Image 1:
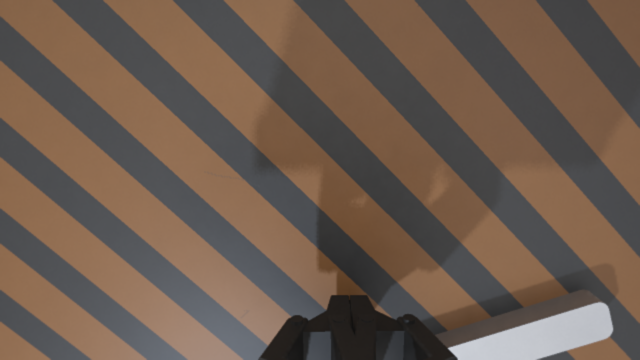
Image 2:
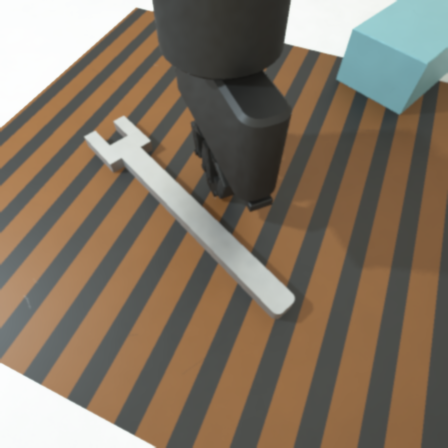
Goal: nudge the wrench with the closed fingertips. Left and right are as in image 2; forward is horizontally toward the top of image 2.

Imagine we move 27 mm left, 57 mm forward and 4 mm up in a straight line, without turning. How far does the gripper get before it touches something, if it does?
All the way
